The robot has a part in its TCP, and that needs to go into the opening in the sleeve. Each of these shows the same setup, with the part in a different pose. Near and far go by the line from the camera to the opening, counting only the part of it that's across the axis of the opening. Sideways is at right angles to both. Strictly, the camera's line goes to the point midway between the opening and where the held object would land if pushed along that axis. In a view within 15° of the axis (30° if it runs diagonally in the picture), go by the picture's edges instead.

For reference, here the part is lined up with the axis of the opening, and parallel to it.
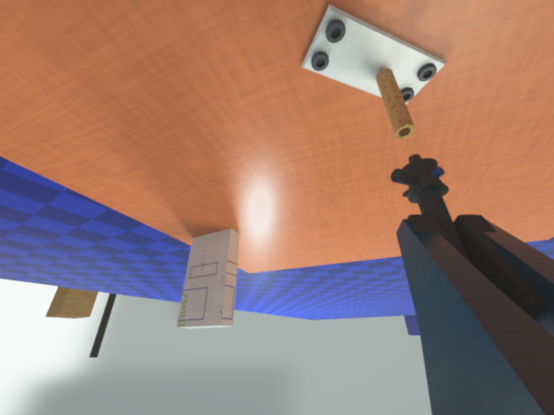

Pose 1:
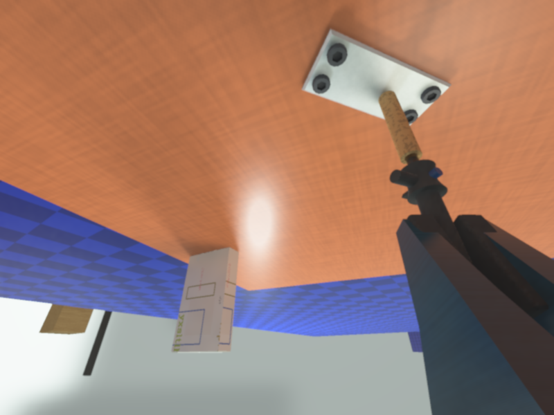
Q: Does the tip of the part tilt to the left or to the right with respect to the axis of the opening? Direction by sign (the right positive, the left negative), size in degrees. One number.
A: 0

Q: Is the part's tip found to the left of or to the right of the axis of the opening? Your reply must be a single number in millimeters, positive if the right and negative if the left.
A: 0

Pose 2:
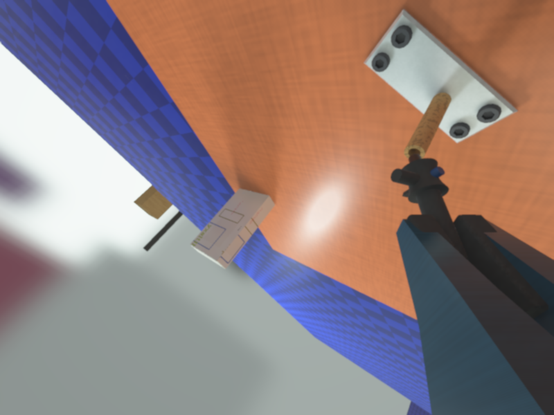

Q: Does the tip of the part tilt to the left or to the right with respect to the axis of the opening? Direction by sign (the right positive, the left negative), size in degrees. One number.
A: -34

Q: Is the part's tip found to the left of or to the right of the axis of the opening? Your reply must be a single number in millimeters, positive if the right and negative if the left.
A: +1

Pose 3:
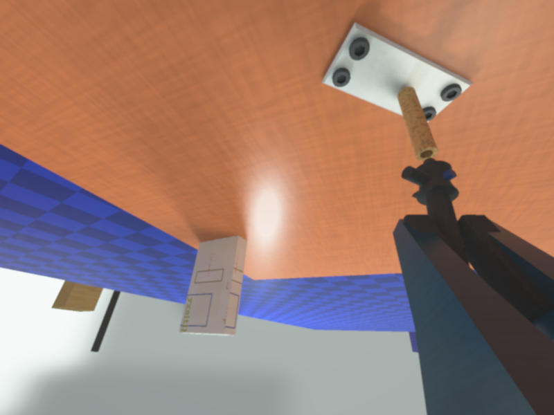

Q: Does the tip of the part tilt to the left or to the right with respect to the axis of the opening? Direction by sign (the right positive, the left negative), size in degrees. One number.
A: +4

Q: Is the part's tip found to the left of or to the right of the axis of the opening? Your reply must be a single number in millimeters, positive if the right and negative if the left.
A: 0

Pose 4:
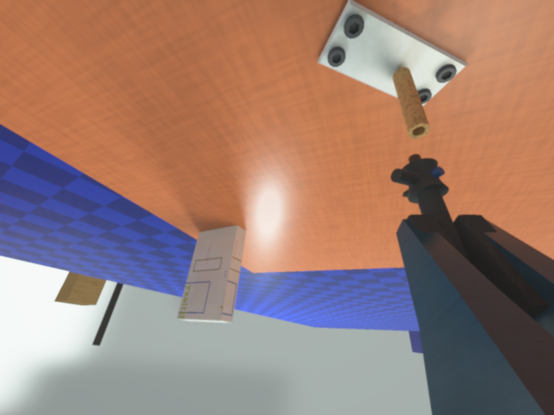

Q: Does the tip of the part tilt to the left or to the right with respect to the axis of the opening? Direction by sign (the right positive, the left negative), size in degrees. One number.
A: -3

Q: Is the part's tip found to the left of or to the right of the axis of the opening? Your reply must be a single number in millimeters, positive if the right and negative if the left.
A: -3

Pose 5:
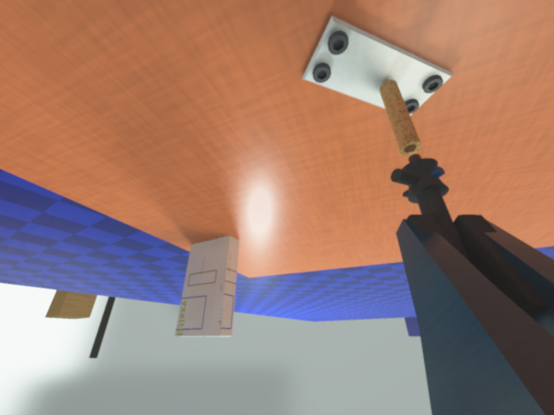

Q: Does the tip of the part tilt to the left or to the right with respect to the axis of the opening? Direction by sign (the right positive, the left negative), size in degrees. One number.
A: 0

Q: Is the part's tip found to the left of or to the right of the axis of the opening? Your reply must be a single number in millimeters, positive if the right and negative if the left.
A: 0

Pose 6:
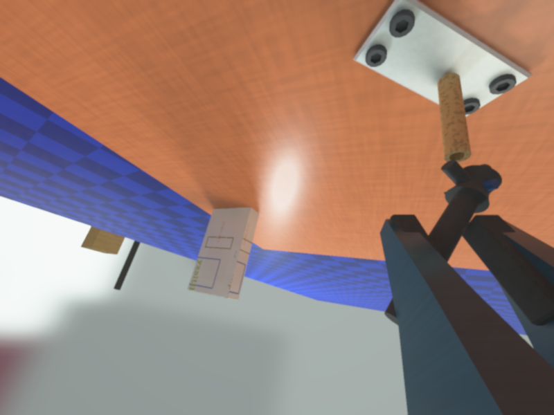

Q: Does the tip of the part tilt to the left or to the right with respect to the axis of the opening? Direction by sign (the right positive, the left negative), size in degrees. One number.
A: +22

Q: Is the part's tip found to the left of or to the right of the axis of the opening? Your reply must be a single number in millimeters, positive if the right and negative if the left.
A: +6

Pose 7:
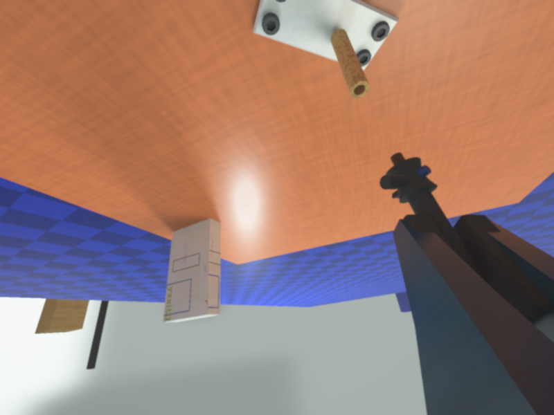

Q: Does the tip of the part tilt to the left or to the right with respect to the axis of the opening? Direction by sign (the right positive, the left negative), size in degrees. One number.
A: -6

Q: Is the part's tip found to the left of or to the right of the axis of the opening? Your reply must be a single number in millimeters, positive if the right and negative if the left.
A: +2
